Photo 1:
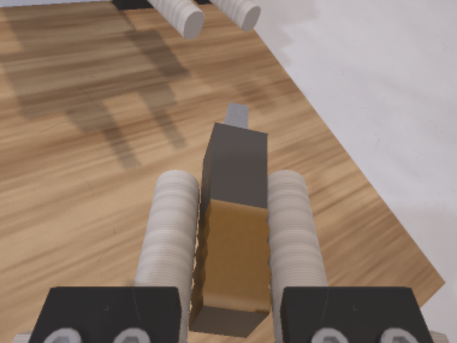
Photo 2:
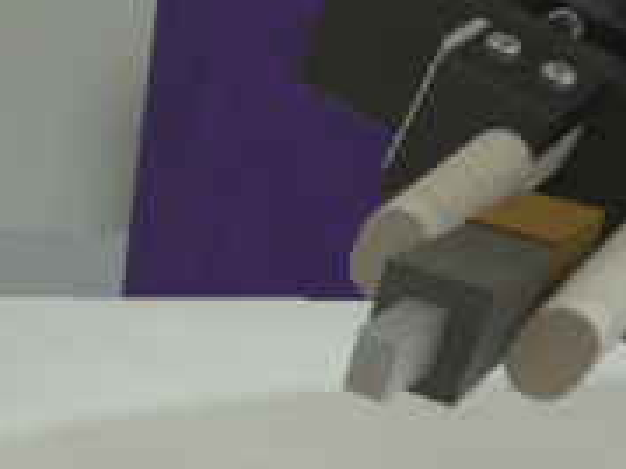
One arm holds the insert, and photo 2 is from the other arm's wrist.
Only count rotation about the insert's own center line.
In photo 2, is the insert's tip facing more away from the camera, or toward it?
toward
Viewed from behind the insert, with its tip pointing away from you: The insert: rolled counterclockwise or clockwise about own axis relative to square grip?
clockwise
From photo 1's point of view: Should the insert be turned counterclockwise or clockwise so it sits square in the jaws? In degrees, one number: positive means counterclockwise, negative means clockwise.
15
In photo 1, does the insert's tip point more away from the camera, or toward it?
away
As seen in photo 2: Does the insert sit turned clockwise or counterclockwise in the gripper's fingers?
counterclockwise
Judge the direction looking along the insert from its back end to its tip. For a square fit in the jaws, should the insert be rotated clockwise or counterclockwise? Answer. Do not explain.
counterclockwise
